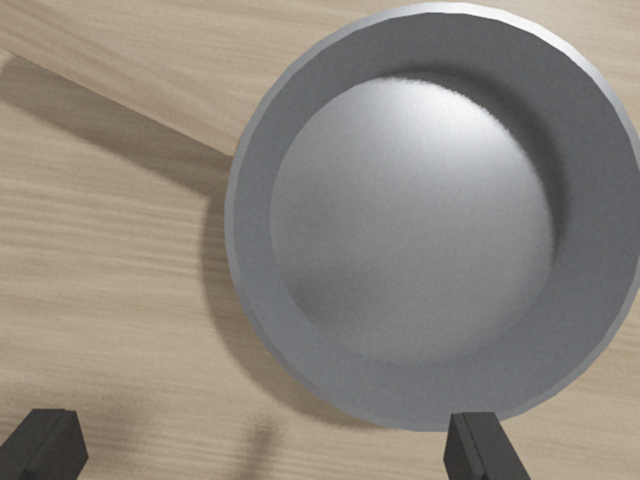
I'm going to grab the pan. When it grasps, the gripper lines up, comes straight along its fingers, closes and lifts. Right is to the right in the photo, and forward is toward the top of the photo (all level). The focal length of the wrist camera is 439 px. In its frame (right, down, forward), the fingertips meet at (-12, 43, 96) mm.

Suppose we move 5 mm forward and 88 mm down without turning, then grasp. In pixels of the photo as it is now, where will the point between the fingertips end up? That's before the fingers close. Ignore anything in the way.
(288, 314)

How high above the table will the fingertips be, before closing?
34 mm

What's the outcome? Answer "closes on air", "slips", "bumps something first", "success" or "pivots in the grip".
pivots in the grip

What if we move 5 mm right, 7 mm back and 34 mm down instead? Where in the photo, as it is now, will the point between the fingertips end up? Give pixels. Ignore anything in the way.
(297, 397)

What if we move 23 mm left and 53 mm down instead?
(214, 354)

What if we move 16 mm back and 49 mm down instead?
(282, 406)

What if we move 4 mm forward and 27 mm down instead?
(276, 372)

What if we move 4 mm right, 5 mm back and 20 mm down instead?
(290, 415)
